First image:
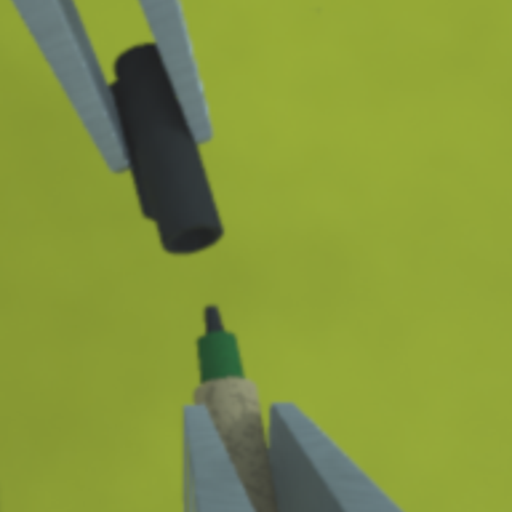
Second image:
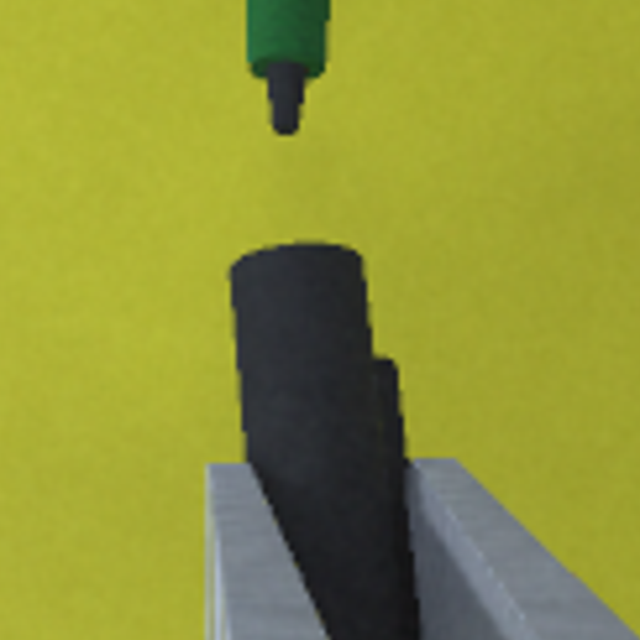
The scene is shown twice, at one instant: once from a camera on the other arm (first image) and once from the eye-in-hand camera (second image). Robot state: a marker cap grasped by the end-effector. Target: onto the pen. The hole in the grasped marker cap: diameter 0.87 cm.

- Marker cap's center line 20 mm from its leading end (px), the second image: (317, 483)
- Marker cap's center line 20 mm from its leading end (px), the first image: (167, 151)
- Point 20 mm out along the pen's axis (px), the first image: (195, 211)
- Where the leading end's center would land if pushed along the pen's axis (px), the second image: (298, 124)

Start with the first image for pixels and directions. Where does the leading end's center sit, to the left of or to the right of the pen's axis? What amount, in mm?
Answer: 1.2 mm left

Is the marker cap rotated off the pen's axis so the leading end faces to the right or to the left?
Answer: Right

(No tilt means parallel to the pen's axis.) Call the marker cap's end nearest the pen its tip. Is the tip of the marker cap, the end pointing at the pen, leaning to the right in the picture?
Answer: Yes
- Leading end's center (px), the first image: (193, 240)
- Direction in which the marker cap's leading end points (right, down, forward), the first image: [0.16, 0.88, -0.46]
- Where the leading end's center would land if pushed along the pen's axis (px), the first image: (203, 305)
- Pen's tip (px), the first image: (210, 307)

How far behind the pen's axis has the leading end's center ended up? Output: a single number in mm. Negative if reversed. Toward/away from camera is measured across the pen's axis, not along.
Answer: -1.4

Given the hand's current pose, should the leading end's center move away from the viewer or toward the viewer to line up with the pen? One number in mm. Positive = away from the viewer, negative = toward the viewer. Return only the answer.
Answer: 1.4
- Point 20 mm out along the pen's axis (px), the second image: (279, 339)
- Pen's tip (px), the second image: (285, 130)
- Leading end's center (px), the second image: (295, 263)

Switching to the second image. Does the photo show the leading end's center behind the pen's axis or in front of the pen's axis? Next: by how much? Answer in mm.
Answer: 1.4 mm in front
